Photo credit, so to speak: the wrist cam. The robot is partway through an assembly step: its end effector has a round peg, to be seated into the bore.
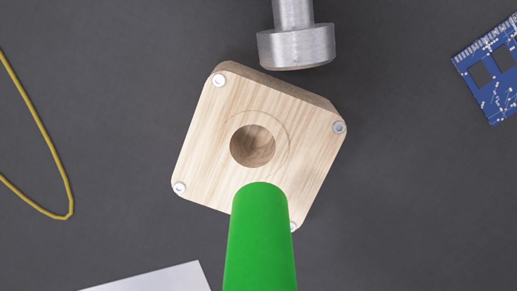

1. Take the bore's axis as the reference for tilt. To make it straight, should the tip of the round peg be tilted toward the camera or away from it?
The tip should be tilted 7° away from the camera.

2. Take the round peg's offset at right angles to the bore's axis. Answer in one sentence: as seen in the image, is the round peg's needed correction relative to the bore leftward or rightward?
Its needed correction is leftward.

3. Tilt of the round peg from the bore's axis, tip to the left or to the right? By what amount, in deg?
0°

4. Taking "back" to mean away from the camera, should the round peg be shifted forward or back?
forward

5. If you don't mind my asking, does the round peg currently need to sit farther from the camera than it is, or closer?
closer
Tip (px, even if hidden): (260, 202)
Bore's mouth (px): (252, 146)
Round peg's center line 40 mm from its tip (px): (259, 277)
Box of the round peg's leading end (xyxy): [237, 183, 283, 221]
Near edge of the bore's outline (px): (252, 124)
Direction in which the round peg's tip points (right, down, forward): [0.00, -0.45, 0.89]
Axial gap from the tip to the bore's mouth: 42 mm
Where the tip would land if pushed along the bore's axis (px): (259, 162)
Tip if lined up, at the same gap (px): (251, 182)
